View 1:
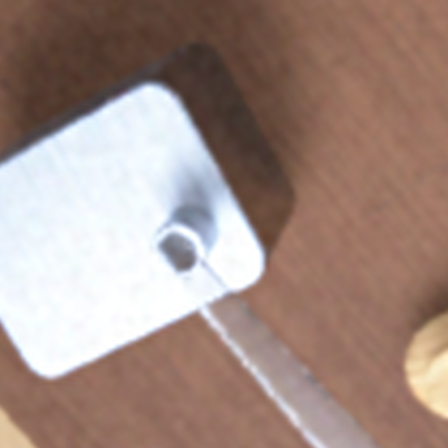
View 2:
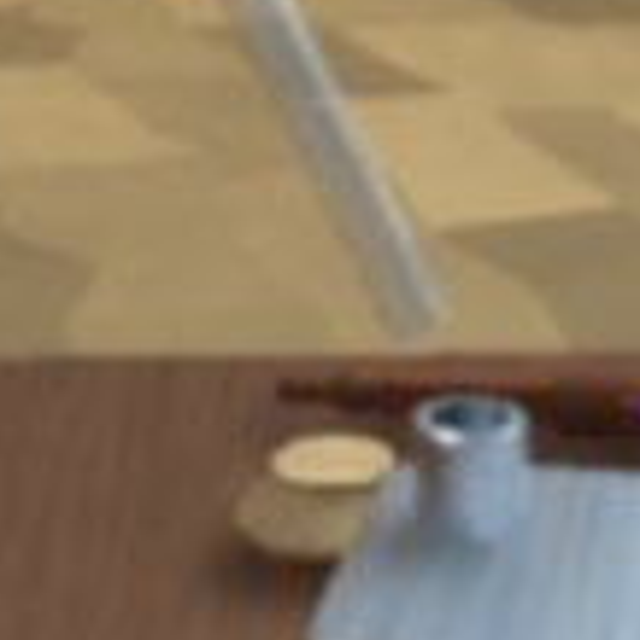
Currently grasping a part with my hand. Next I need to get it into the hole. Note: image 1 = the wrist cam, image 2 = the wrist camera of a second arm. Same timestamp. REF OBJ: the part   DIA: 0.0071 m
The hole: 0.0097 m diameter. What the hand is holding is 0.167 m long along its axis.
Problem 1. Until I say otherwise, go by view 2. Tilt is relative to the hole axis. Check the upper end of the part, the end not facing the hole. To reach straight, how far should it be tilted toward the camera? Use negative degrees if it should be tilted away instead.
20°
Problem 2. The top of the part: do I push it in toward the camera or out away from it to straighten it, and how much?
In toward the camera, 20 degrees
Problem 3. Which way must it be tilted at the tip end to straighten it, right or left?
left
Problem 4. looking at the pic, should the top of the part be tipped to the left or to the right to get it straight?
right
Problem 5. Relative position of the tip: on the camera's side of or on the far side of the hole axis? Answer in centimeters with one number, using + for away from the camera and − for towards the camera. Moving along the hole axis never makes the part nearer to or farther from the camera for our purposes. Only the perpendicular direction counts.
-0.46
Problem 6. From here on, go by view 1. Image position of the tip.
(167, 243)
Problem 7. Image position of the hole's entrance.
(177, 252)
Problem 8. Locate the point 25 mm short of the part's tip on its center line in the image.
(203, 285)
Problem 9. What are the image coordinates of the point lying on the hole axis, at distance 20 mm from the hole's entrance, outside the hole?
(152, 289)
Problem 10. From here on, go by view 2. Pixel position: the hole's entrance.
(469, 416)
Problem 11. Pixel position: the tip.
(420, 331)
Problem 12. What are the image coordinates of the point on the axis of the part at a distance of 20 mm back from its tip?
(342, 171)
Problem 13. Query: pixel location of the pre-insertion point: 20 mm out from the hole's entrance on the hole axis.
(469, 251)
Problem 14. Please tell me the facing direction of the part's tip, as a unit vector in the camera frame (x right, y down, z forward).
[0.43, 0.90, -0.03]
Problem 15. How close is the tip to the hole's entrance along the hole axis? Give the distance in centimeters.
1.21 cm
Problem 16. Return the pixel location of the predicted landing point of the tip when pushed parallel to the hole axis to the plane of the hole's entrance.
(421, 431)
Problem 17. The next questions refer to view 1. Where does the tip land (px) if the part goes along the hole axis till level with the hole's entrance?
(182, 222)
